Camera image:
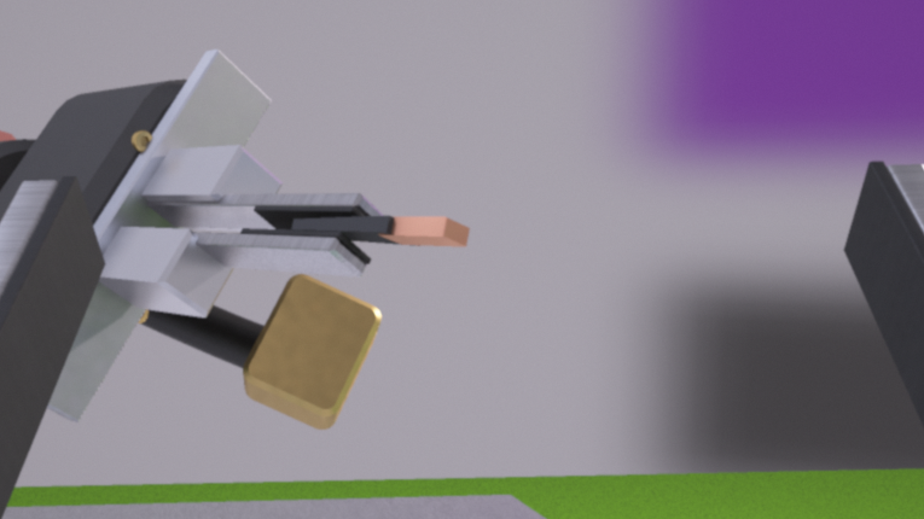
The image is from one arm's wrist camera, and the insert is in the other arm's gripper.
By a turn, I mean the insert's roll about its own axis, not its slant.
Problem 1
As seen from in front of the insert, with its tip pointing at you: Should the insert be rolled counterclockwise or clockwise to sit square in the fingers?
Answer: Clockwise
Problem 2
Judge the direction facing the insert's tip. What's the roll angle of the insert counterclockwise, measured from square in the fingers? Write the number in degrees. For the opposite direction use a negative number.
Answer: 18
